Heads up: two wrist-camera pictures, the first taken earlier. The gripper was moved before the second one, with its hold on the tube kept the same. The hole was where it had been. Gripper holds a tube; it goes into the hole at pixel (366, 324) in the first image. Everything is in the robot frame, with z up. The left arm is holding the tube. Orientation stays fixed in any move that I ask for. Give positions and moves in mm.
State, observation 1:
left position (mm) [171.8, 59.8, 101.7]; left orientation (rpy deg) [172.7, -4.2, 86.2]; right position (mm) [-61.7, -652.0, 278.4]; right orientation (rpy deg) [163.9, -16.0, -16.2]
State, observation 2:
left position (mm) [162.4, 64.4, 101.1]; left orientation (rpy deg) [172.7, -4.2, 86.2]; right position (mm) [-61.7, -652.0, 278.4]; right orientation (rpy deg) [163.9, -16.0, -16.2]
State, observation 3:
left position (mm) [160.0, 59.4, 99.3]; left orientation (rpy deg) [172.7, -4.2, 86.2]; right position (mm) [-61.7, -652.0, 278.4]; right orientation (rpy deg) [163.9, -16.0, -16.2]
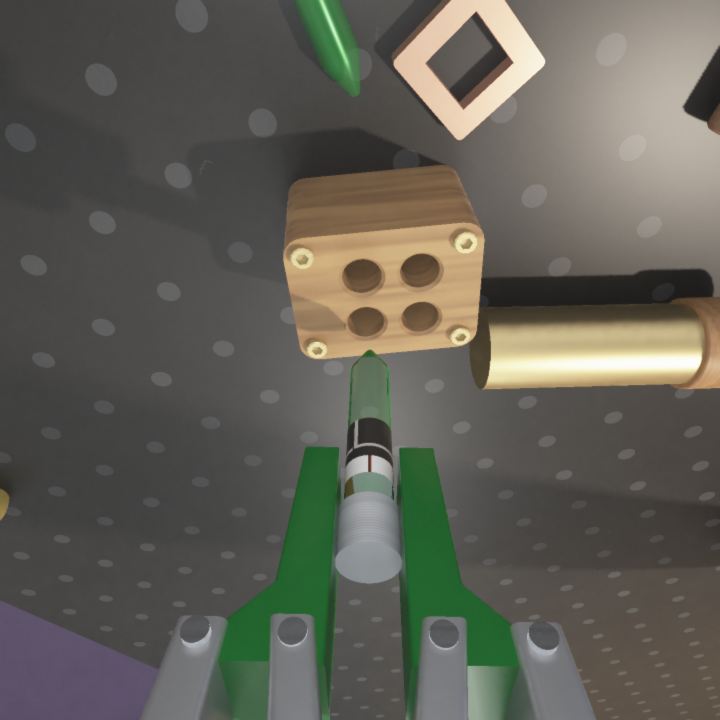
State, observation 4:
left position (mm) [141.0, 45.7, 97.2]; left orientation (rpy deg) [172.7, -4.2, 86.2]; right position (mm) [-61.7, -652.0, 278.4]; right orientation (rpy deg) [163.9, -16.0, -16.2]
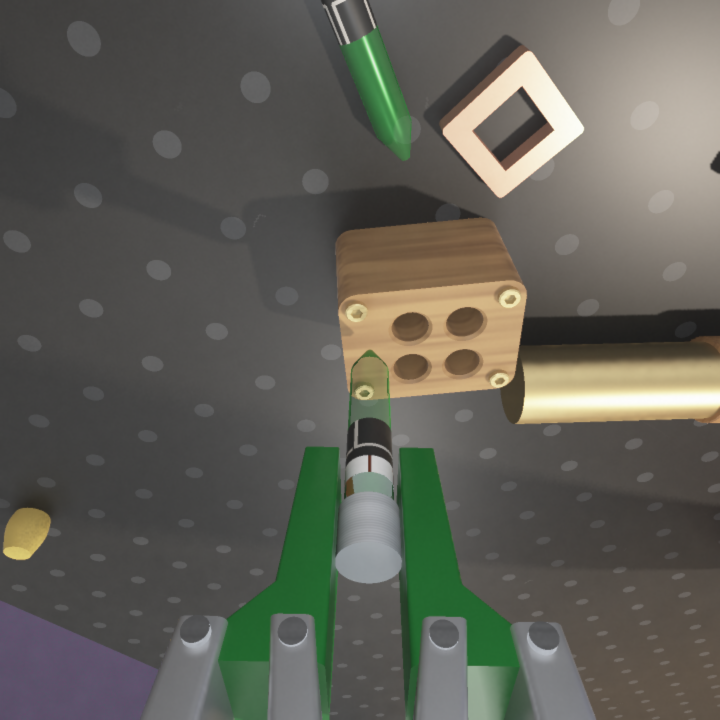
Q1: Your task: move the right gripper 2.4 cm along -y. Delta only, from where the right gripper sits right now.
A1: [0.0, -24.0, 0.0]

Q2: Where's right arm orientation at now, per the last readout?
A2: [163.9, -16.0, -16.2]
